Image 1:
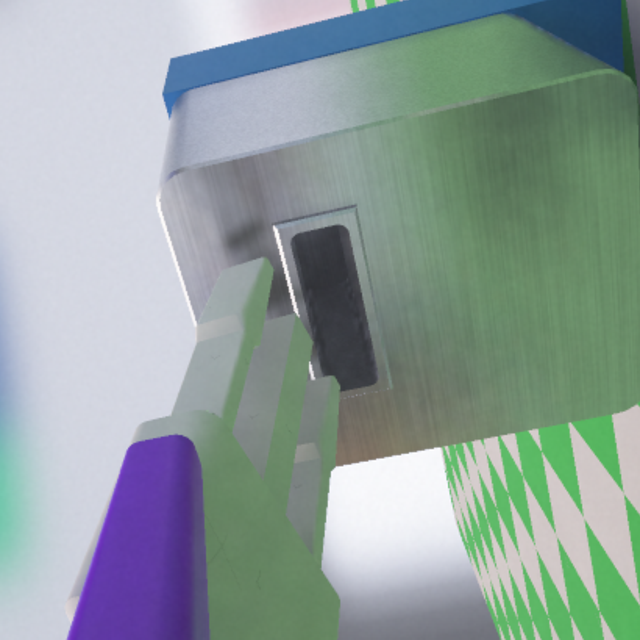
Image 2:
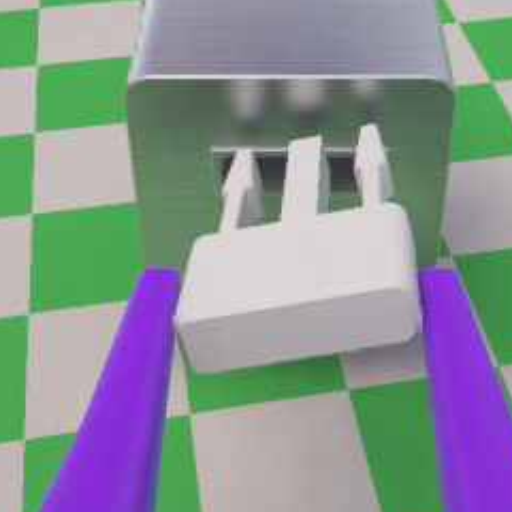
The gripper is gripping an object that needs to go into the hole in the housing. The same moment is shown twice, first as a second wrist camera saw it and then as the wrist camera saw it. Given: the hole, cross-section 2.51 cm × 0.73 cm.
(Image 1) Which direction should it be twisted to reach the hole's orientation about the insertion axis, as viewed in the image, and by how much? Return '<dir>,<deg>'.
clockwise,14
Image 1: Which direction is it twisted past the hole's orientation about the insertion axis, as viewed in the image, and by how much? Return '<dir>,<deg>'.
counterclockwise,14
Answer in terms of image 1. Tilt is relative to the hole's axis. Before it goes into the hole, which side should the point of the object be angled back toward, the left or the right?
It should be angled back toward the left.
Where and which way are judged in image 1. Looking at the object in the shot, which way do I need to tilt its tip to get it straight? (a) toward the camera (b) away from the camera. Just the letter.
b
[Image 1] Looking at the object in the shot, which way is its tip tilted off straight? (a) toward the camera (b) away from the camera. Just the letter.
a
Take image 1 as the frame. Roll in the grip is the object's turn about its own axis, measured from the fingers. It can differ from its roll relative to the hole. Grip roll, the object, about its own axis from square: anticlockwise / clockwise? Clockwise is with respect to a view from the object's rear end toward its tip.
Anticlockwise
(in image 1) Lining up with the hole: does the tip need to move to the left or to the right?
Right
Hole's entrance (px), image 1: [336, 312]
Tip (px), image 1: [282, 331]
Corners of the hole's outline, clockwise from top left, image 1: [288, 235], [347, 222], [380, 383], [327, 394]
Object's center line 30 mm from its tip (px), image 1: [235, 549]
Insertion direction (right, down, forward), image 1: [0.00, -0.39, 0.92]
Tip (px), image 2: [310, 155]
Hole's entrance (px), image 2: [300, 174]
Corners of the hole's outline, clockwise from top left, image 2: [220, 157], [379, 157], [377, 192], [222, 191]
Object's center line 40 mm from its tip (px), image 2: [298, 309]
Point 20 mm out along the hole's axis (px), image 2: [300, 266]
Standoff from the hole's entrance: 4 mm
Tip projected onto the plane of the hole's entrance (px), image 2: [310, 140]
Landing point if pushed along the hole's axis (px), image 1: [280, 314]
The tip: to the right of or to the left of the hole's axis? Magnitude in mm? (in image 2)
Right, 2 mm
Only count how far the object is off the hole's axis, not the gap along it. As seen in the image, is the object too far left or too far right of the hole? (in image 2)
Too far right
